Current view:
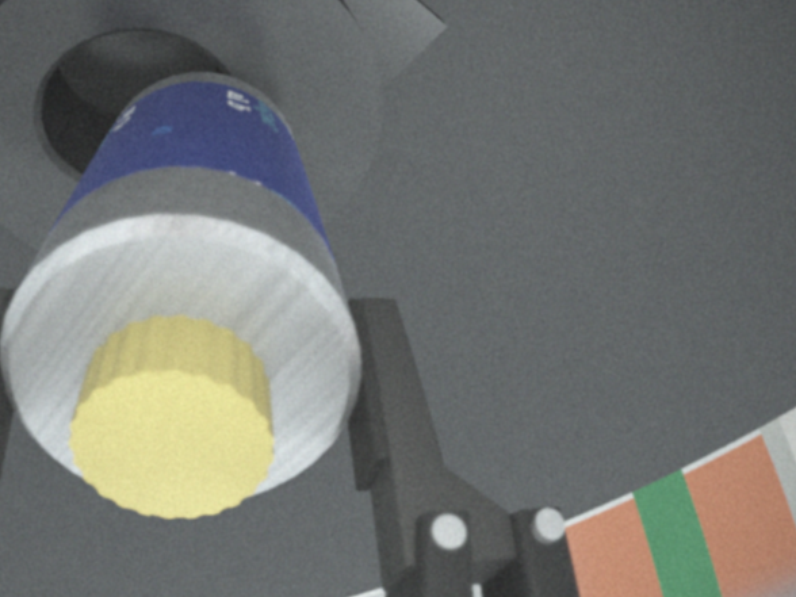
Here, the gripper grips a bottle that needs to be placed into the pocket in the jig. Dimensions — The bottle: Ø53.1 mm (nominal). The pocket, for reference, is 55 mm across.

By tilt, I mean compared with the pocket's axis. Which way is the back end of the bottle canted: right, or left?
It's canted left.
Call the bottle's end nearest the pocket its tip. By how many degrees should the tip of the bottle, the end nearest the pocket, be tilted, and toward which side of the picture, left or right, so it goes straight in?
5.6° to the left
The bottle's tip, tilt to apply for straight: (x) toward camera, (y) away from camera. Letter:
x
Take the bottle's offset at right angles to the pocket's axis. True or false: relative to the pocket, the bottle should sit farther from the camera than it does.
False
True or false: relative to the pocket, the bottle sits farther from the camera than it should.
True
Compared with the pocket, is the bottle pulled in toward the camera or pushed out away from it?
Pushed out
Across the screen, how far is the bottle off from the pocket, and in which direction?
17 mm to the right
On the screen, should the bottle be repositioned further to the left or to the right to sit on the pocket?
It should be repositioned further to the left.
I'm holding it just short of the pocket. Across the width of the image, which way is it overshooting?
To the right.
